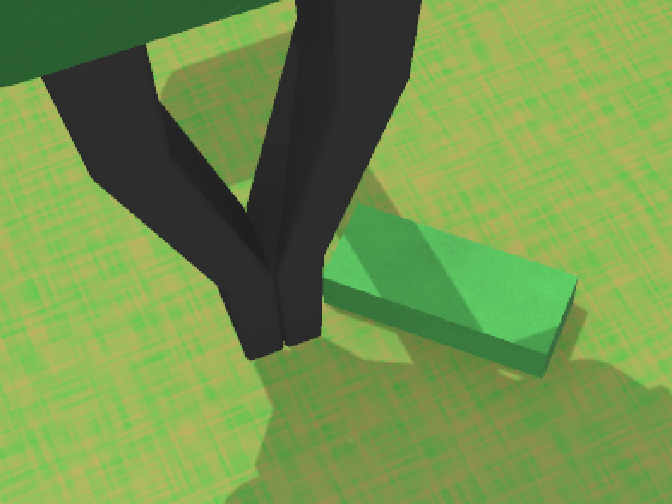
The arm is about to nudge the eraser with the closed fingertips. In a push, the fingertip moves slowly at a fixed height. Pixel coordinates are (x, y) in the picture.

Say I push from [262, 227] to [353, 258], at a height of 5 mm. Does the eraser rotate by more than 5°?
No.
